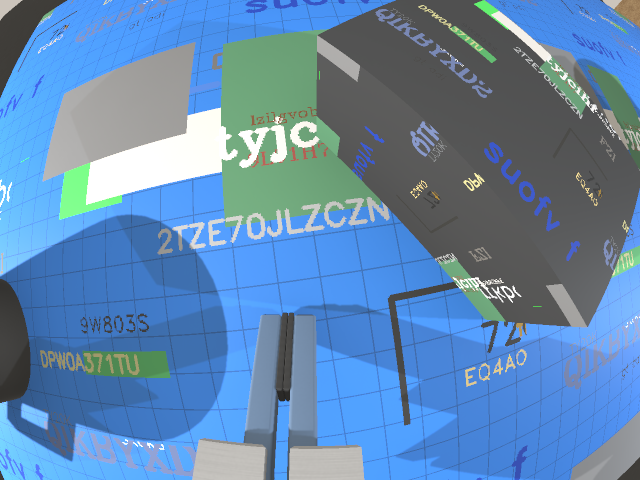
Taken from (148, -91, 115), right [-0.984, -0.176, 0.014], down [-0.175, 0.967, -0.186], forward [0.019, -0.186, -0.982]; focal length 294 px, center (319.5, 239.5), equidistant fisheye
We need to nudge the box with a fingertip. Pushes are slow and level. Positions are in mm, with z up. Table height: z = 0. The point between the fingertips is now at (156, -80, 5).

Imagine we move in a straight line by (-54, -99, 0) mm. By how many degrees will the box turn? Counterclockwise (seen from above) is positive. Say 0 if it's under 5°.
-22

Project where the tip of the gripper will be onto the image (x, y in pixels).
(444, 121)

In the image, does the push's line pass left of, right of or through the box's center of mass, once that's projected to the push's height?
Left of it

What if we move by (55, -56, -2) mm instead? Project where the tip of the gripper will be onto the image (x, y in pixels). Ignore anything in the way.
(194, 163)

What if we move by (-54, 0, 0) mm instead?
(425, 340)

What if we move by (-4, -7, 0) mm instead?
(303, 303)
